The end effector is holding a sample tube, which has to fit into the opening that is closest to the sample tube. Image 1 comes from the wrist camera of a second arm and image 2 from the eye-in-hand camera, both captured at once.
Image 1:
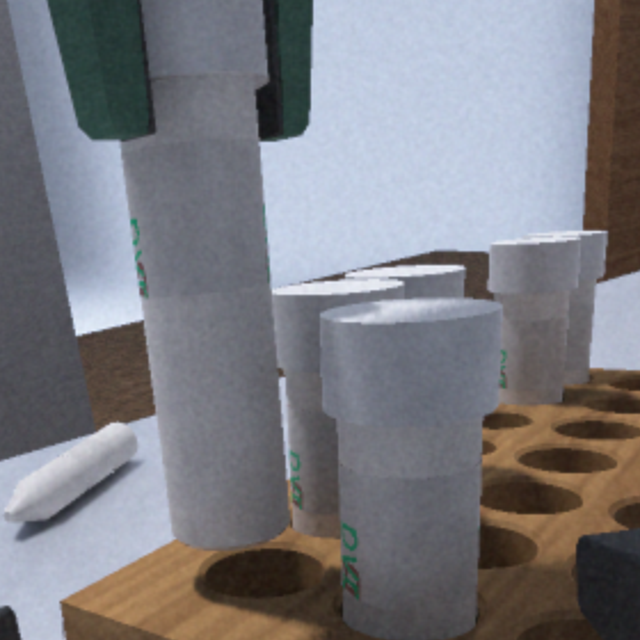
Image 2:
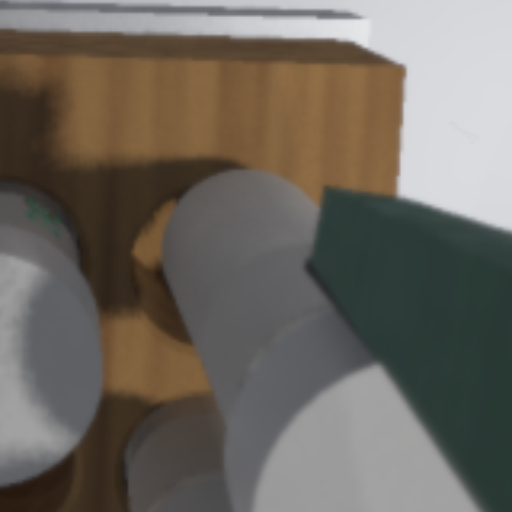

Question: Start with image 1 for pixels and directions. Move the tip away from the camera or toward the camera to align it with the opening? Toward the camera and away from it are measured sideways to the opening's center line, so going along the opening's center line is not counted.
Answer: Away
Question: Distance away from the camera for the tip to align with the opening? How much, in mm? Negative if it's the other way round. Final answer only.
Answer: 2.4
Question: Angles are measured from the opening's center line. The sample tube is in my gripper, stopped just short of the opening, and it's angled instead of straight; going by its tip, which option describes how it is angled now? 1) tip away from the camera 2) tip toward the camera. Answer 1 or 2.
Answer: 2
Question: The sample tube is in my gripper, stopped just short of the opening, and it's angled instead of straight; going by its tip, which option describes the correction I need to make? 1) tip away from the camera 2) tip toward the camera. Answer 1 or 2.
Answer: 1
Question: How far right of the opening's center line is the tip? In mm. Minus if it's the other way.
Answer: -4.8
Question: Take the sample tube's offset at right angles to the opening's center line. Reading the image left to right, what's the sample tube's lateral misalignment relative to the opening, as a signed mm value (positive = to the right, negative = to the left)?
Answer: -4.8 mm
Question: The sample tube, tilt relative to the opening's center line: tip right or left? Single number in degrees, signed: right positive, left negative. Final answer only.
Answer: 1
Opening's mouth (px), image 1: (263, 567)
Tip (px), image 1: (231, 530)
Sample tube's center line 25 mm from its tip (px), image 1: (215, 376)
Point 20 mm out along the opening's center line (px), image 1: (256, 453)
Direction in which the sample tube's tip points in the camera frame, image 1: [0.10, 0.94, 0.32]
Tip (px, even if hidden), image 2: (242, 248)
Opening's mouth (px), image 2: (213, 271)
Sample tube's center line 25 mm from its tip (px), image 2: (282, 307)
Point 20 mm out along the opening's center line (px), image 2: (232, 315)
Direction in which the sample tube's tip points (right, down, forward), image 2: [0.00, -0.15, 0.99]
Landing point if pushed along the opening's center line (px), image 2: (234, 233)
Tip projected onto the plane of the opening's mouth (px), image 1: (235, 575)
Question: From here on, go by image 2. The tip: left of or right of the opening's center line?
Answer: Right
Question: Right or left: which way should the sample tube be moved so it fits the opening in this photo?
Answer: left
